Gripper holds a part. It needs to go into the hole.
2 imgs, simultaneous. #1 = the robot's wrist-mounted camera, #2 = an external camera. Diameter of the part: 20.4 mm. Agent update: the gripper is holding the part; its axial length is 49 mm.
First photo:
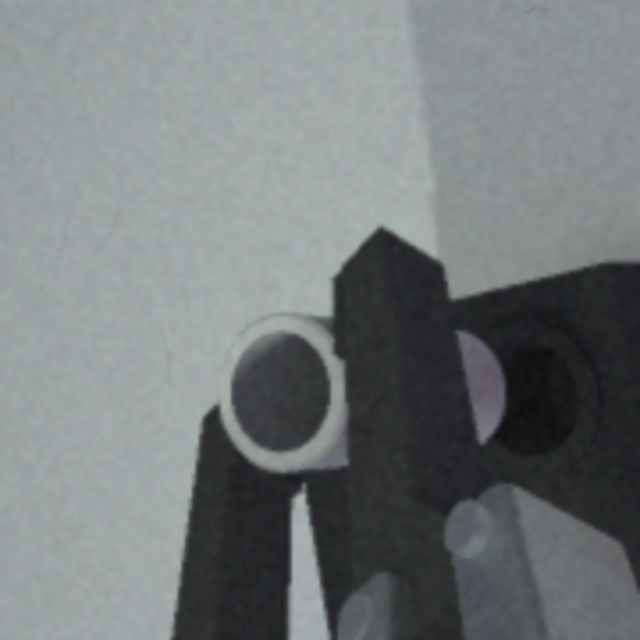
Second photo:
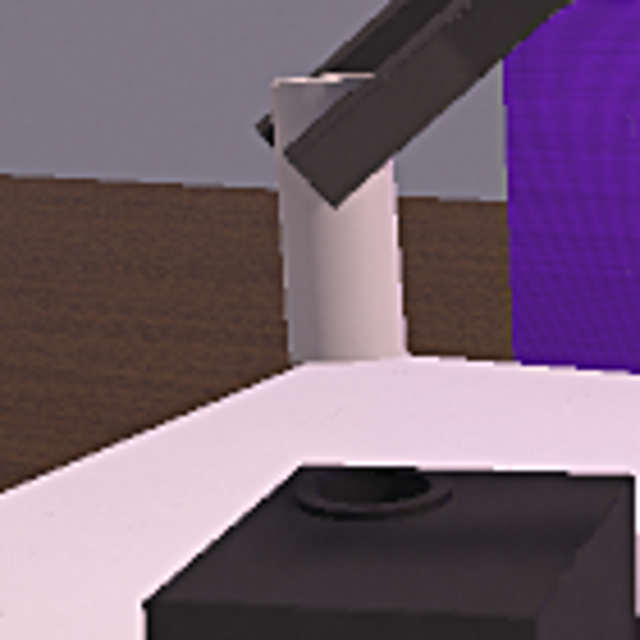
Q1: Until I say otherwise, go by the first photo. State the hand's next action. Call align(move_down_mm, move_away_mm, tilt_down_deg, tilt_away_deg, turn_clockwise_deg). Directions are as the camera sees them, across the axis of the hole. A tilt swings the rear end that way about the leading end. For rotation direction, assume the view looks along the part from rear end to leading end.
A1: align(3.4, -0.7, 4, 8, 0)
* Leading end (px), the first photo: [447, 391]
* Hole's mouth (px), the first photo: [526, 398]
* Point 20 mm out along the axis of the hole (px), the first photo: [467, 409]
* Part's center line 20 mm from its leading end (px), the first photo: [389, 391]
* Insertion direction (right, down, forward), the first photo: [0.63, 0.02, 0.77]
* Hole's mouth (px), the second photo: [374, 487]
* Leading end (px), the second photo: [348, 358]
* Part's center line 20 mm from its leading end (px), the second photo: [340, 244]
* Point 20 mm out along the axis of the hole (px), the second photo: [368, 378]
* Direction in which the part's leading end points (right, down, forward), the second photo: [0.06, 1.00, 0.05]
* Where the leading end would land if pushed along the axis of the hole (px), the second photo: [354, 488]
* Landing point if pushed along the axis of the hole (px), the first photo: [519, 380]

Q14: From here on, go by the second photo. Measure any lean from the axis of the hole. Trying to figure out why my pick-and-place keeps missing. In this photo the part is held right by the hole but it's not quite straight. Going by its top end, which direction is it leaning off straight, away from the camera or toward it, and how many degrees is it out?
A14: Away from the camera, 9°

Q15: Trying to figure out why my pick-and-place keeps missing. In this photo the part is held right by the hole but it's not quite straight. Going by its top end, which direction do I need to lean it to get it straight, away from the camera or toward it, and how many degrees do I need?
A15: Toward the camera, 9°
